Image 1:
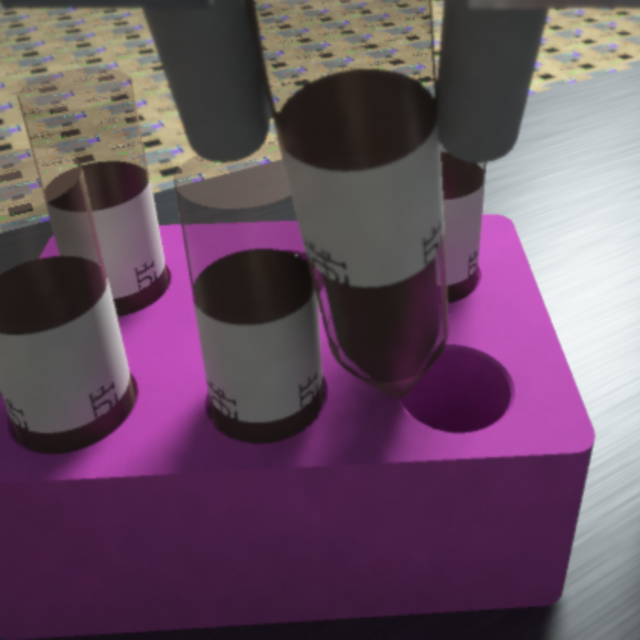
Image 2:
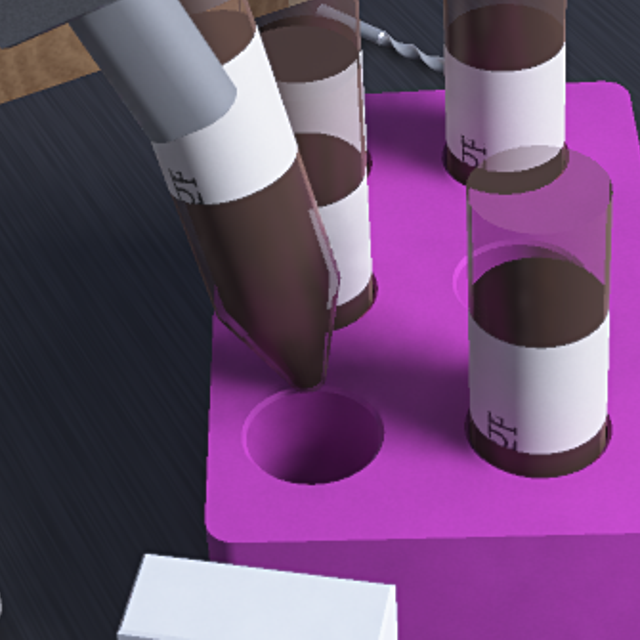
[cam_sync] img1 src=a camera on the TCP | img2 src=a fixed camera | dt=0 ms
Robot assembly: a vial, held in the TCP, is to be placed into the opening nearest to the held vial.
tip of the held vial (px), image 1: [396, 387]
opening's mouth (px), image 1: [454, 386]
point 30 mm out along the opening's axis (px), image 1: [461, 284]
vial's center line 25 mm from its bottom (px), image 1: [387, 323]
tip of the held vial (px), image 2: [309, 383]
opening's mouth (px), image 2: [312, 433]
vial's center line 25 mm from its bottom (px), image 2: [274, 284]
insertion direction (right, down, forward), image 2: [0.13, 0.79, 0.60]
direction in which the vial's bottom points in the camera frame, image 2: [0.34, 0.82, 0.47]
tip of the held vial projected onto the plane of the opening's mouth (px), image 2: [310, 386]
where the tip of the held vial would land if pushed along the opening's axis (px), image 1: [396, 390]

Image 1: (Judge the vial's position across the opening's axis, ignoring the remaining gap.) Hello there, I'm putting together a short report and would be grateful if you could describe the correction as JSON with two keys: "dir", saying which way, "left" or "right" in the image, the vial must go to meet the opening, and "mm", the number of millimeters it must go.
{"dir": "right", "mm": 13}

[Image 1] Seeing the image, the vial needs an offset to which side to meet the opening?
The right

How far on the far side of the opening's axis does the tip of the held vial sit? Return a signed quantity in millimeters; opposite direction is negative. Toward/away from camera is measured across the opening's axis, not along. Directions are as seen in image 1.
-2

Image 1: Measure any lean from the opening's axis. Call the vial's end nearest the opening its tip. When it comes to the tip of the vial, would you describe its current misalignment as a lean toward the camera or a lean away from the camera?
Away

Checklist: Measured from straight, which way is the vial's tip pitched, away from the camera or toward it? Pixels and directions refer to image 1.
The tip is pitched 14° away from the camera.

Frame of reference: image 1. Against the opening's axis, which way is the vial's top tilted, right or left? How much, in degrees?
4 degrees left

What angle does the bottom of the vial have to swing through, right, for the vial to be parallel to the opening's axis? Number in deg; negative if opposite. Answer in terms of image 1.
-4

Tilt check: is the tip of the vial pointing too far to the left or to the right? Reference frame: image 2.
right

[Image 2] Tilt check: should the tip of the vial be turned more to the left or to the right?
left
